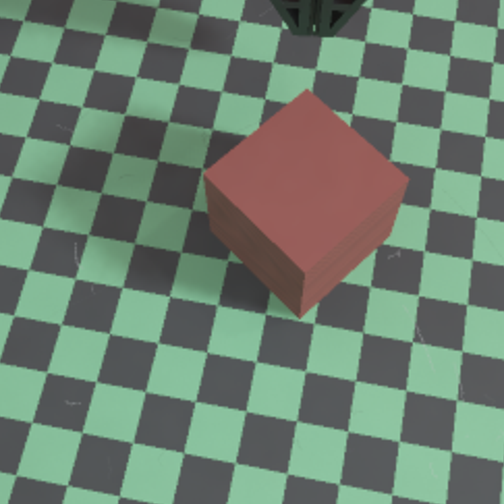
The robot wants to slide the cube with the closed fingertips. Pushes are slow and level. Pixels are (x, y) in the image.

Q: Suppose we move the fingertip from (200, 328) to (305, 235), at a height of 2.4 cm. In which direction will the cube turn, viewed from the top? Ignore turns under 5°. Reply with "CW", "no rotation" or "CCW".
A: CCW
